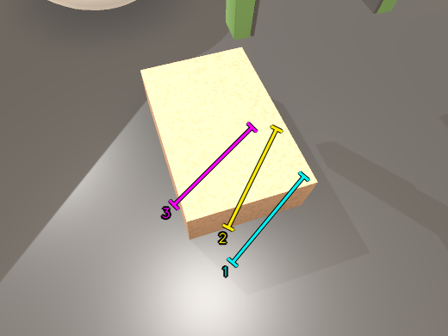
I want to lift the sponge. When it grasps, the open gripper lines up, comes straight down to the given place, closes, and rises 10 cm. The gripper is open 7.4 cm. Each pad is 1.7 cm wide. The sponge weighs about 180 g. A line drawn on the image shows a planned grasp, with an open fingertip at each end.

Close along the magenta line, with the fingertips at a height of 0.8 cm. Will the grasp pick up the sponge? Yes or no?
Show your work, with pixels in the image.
Open fingertips: [174, 204] and [252, 127]
Way in: a finger hits the sponge at [246, 98].
Answer: No
